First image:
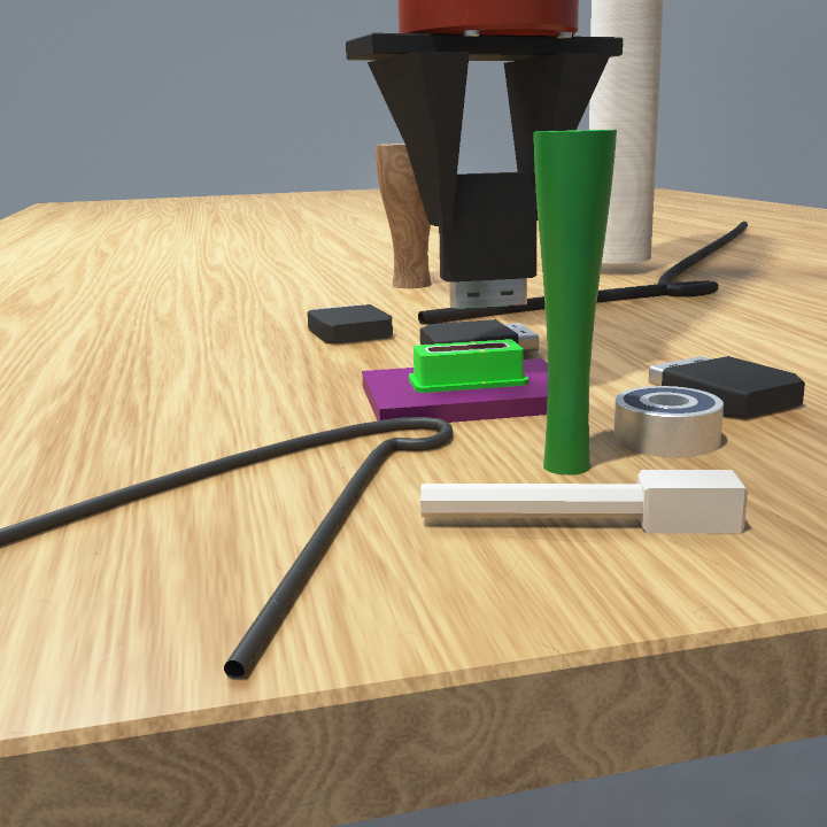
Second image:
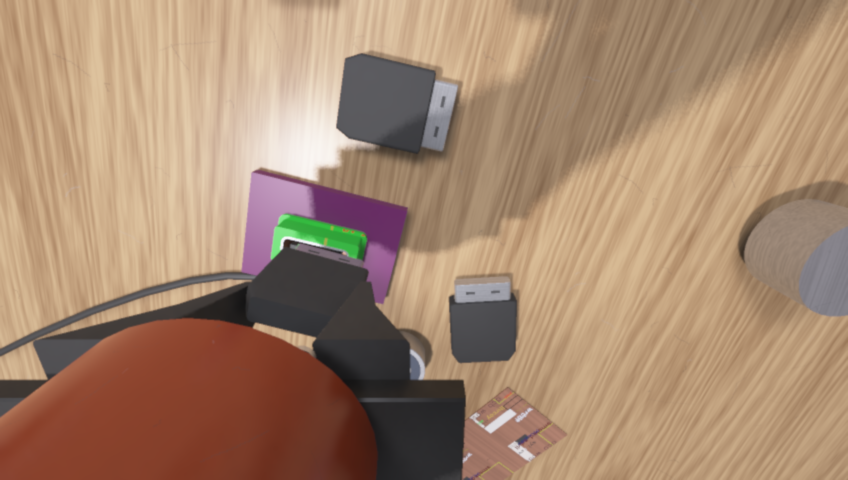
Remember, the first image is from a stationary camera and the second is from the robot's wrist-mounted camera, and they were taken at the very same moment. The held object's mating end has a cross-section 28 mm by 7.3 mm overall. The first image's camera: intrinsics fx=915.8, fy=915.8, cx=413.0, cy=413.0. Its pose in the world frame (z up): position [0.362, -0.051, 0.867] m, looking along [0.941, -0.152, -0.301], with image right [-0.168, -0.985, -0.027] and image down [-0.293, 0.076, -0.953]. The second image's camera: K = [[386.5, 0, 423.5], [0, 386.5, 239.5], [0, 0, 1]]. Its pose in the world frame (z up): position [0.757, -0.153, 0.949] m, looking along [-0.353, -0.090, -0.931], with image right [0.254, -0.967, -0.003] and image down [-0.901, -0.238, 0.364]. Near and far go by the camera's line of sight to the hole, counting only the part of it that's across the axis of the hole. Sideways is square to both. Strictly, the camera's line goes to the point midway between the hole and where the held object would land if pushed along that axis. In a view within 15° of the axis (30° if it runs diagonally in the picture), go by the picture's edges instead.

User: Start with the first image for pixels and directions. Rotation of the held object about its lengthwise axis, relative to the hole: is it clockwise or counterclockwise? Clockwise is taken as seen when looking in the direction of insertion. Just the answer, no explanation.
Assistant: clockwise

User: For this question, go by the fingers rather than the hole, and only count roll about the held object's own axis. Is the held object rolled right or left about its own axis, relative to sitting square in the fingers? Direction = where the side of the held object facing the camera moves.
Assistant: left

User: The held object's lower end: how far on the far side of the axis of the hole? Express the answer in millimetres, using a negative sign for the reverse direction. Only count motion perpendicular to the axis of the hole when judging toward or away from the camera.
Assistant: 8

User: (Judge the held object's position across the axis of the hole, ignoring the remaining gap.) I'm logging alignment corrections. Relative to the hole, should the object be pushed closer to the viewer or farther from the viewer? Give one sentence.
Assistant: It should be pushed closer to the viewer.

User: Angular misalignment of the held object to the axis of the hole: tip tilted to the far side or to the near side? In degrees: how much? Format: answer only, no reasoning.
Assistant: near side, 1°

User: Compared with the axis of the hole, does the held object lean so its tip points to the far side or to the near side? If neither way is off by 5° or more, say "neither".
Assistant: neither

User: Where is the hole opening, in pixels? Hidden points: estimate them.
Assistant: (467, 347)

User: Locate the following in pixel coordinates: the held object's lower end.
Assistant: (488, 305)

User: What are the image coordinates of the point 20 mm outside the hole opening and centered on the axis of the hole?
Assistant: (467, 292)

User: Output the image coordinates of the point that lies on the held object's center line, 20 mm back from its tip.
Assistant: (487, 249)

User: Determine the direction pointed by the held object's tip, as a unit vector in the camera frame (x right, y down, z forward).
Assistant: [0.03, 0.96, 0.28]

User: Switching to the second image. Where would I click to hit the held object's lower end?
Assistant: (329, 259)

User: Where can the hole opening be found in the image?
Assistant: (314, 253)

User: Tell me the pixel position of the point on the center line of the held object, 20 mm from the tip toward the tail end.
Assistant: (317, 280)

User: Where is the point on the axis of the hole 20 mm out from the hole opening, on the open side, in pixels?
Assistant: (301, 272)

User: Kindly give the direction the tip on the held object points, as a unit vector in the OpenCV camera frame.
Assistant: [0.00, -0.34, 0.94]

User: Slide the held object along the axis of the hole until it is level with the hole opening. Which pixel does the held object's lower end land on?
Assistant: (337, 246)

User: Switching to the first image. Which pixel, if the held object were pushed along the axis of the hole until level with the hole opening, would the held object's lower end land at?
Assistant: (488, 342)

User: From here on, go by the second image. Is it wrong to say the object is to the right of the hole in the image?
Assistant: No

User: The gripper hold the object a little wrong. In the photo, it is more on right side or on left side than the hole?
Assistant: Right side

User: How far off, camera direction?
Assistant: 8 mm too close to the camera.
